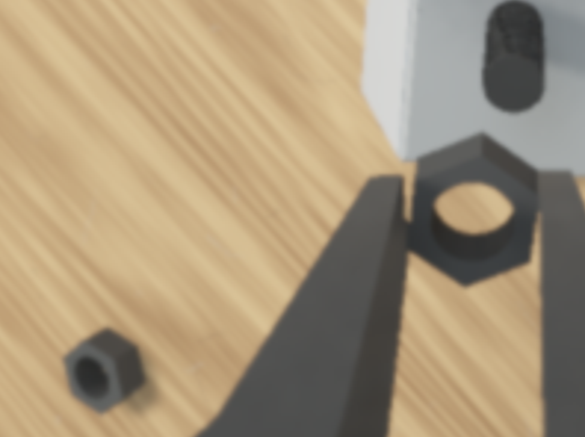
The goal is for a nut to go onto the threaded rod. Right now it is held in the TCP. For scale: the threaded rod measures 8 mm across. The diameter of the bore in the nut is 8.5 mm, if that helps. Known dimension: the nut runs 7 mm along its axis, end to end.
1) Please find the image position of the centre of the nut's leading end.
(474, 195)
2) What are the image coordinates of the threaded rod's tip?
(513, 84)
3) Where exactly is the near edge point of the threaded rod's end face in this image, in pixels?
(515, 55)
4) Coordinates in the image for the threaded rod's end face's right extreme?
(544, 86)
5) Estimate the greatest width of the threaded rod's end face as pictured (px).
63
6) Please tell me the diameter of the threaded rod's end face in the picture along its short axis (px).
58
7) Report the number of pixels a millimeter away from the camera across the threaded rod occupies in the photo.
7.7
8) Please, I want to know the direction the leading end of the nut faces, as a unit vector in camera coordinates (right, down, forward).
[-0.01, -0.31, 0.95]
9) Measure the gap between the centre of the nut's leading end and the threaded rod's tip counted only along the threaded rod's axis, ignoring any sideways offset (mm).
29.6
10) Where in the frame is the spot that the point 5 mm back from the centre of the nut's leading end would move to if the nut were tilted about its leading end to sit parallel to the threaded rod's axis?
(473, 215)
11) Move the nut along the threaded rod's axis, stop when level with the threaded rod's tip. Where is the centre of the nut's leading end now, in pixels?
(482, 97)
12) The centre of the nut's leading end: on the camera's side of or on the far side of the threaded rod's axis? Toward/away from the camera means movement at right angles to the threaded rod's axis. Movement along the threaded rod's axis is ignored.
Far side
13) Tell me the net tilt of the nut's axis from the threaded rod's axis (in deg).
0
